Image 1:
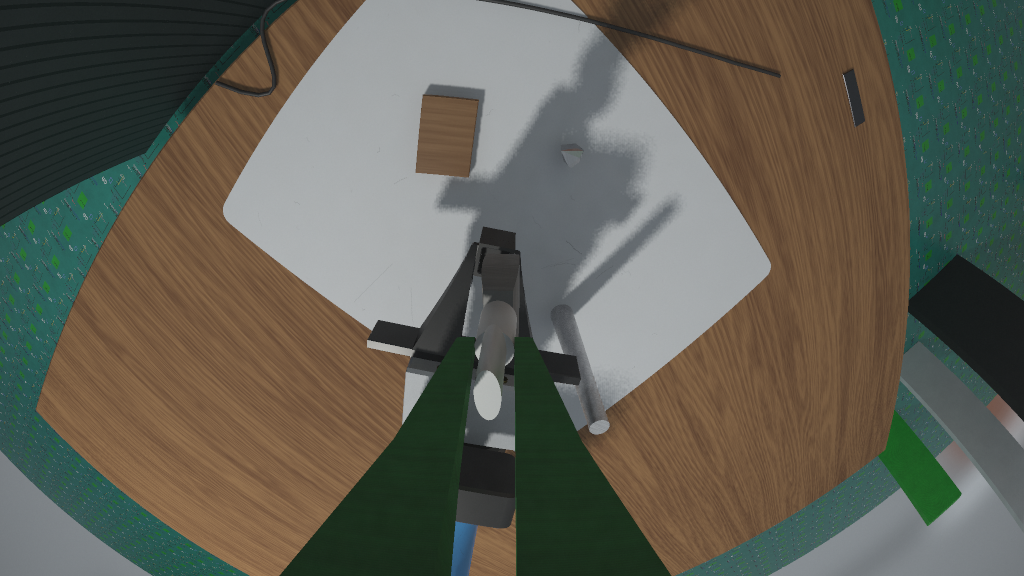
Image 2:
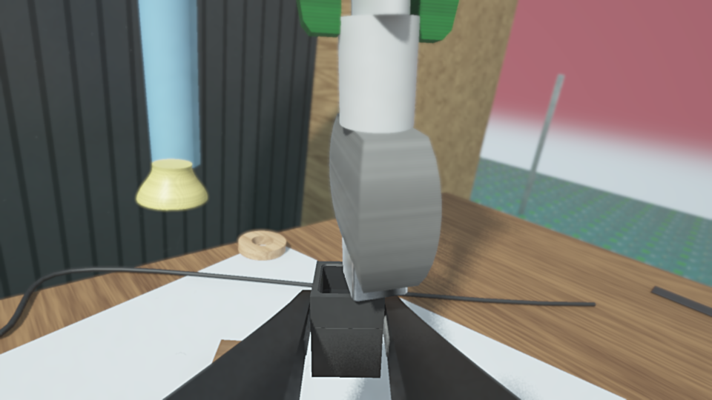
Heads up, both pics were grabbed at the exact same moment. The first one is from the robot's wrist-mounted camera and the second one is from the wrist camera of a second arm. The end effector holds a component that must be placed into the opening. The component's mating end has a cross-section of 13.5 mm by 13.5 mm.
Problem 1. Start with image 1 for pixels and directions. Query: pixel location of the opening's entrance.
(493, 262)

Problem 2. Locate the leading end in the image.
(505, 272)

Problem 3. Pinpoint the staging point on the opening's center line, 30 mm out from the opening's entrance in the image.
(490, 291)

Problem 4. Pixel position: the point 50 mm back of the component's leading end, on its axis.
(496, 334)

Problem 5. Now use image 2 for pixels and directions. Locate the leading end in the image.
(373, 282)

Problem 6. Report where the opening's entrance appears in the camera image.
(347, 277)

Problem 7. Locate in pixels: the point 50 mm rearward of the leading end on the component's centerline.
(377, 70)

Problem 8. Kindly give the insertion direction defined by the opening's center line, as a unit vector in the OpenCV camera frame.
[-0.02, 0.95, 0.32]

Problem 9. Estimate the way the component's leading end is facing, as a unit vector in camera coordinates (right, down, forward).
[0.01, 0.92, 0.39]

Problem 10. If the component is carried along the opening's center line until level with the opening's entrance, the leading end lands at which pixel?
(373, 285)

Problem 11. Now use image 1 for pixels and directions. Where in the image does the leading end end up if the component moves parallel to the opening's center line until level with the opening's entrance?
(505, 271)

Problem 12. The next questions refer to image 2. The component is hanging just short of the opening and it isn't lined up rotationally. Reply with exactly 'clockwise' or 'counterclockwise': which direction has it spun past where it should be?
counterclockwise

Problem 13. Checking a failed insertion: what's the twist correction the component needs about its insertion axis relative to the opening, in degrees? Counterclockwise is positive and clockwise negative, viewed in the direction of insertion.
-12°

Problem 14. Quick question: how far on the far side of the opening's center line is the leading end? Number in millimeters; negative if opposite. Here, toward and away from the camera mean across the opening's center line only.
-3.3

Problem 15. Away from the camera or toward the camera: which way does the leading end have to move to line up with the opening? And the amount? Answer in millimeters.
away, 3.3 mm

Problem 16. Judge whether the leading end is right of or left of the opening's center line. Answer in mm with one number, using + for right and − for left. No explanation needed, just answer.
6.6

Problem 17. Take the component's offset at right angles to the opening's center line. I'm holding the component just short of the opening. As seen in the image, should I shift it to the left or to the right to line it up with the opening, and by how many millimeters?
To the left, 6.6 mm

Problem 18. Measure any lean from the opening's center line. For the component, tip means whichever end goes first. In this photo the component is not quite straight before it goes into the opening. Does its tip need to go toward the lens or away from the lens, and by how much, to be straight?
Toward the lens, 4°

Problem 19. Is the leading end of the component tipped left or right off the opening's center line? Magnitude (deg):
right, 2°
